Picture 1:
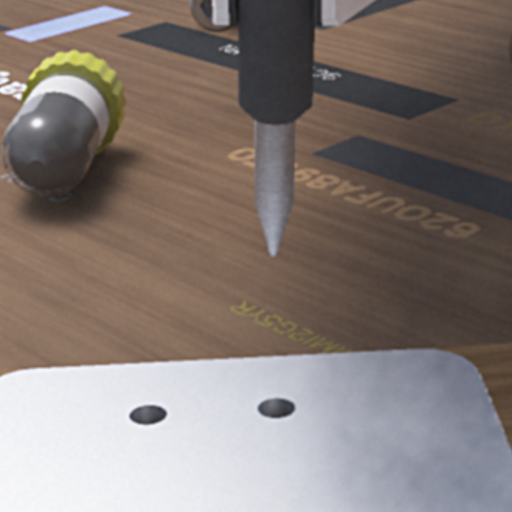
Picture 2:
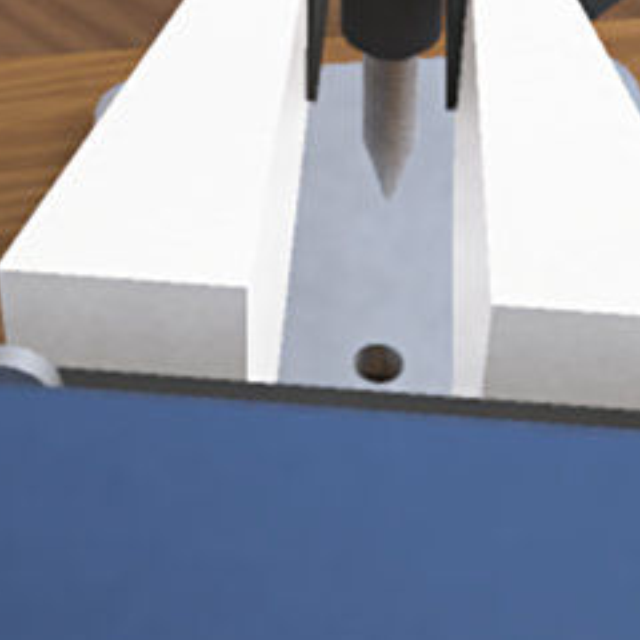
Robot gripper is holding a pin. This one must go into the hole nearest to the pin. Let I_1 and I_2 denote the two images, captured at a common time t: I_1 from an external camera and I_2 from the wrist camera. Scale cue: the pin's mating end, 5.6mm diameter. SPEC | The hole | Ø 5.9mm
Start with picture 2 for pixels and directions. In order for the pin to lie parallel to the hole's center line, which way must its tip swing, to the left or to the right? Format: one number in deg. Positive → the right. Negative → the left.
-2
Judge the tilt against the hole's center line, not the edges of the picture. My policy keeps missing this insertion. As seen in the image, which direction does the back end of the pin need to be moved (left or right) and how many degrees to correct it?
Right, 2 degrees
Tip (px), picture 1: (273, 254)
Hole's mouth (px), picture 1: (276, 408)
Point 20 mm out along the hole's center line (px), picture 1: (273, 291)
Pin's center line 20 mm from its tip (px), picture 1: (275, 122)
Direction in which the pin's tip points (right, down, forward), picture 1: [0.01, 0.89, 0.46]
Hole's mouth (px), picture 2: (378, 363)
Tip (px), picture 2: (388, 198)
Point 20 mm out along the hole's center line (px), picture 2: (386, 238)
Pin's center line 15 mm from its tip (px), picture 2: (390, 88)
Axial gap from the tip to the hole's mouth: 26 mm
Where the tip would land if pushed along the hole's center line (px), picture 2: (377, 363)
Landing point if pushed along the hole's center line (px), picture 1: (277, 408)
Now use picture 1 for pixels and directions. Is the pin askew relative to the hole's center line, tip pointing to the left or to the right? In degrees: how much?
2 degrees left
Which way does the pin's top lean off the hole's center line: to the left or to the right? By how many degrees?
2 degrees right
